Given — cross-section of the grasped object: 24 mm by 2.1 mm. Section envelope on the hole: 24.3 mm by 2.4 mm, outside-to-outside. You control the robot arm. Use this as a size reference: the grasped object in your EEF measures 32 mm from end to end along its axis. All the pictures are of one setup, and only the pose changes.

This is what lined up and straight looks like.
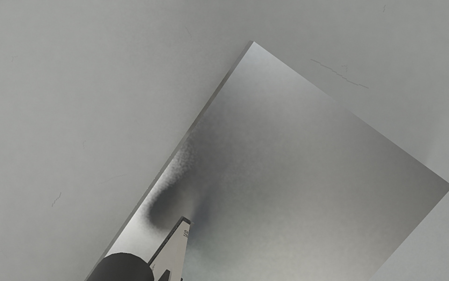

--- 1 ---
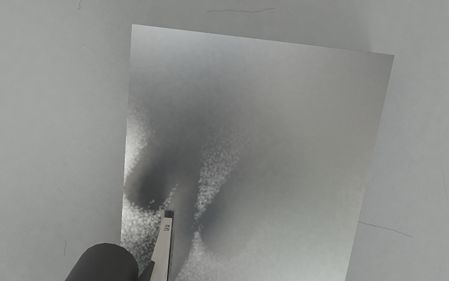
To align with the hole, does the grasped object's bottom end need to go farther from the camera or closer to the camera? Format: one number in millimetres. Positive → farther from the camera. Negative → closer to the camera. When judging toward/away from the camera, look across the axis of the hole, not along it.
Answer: 0
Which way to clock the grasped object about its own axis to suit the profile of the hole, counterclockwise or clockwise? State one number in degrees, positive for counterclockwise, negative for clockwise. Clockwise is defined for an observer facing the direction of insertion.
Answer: 0
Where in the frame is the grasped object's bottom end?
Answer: (164, 259)

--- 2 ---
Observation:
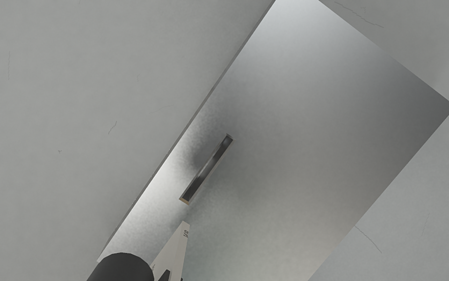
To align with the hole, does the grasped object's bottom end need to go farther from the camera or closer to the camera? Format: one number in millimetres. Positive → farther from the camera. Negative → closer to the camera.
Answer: -18
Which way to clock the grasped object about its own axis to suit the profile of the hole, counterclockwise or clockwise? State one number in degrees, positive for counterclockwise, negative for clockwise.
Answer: 0
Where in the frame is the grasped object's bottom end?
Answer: (160, 257)

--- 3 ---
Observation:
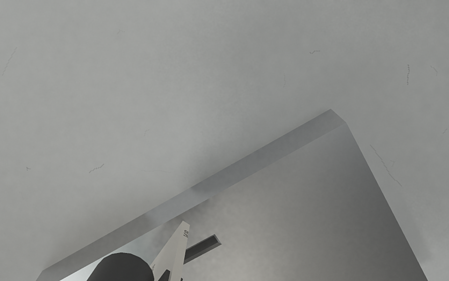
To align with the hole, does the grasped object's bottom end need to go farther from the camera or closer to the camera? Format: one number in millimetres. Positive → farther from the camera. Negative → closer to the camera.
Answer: 5
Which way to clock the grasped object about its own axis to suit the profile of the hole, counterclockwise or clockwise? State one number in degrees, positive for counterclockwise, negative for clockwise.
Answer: -24
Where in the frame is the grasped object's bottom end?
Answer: (160, 257)

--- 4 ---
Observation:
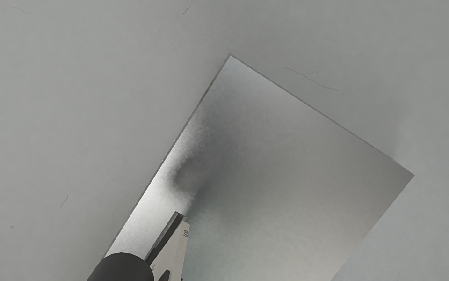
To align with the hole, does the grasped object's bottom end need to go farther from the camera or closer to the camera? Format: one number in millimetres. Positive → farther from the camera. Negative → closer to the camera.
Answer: 5
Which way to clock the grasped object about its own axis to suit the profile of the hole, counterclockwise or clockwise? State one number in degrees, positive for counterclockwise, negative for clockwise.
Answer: 2
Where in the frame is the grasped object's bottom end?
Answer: (160, 257)

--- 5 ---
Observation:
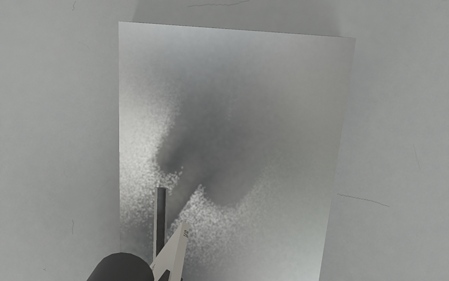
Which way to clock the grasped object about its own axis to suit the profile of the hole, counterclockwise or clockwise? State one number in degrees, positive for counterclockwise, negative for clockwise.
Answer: 31
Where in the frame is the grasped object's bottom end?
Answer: (160, 257)

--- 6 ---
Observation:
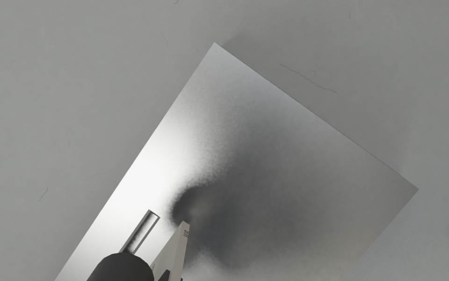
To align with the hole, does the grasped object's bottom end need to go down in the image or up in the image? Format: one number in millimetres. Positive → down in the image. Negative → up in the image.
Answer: 0
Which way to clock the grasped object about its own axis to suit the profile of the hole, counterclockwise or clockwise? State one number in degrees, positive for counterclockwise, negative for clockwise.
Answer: 0
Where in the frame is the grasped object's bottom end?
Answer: (160, 257)

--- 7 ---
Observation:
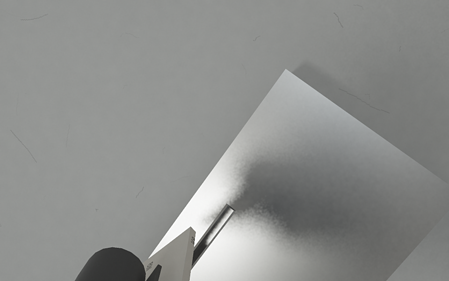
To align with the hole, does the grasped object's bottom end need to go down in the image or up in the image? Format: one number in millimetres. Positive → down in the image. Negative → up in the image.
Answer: 3
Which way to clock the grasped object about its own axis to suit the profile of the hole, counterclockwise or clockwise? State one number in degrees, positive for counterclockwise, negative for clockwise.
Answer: 16
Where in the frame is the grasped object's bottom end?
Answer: (158, 255)
